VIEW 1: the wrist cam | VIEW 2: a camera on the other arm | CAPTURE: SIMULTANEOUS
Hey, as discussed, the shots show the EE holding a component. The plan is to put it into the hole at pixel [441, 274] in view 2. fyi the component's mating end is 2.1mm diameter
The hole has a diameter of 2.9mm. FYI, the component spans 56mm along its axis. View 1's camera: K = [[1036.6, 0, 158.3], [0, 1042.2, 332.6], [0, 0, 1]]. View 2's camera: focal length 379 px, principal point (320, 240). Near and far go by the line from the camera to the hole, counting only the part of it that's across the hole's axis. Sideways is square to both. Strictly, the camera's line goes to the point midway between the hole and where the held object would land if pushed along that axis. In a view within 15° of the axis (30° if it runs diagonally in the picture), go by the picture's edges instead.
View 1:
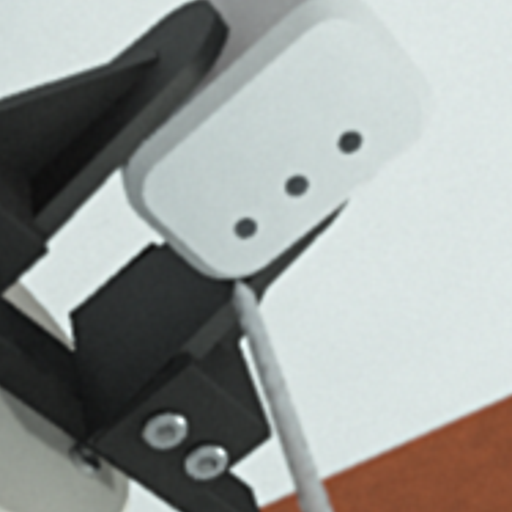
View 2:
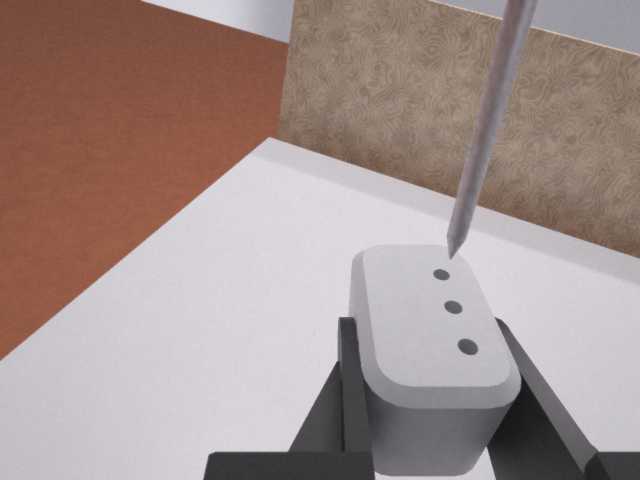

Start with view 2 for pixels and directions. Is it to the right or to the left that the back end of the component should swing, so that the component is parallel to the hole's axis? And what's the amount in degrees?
0 degrees
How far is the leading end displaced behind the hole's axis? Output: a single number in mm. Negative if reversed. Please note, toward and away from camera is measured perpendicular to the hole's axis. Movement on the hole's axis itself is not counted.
-16.6
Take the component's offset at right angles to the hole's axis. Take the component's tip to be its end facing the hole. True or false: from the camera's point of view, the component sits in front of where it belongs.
True
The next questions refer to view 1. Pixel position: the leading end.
(237, 280)
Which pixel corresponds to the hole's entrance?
(350, 142)
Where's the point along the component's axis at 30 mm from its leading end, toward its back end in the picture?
(312, 498)
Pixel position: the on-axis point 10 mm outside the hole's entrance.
(376, 185)
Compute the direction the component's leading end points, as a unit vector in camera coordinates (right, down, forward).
[-0.13, -0.59, 0.80]
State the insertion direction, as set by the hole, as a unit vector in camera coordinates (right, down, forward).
[-0.13, -0.59, 0.80]
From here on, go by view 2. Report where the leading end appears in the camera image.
(450, 258)
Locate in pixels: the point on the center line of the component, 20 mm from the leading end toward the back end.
(501, 76)
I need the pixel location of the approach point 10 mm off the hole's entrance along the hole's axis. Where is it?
(453, 228)
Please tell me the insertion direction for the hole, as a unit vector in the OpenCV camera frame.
[0.00, 0.79, 0.62]
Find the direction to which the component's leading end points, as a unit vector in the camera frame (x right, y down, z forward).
[0.00, 0.79, 0.62]
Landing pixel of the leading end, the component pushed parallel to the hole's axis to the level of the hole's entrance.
(425, 348)
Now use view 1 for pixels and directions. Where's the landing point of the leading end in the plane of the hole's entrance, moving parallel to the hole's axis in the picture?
(208, 196)
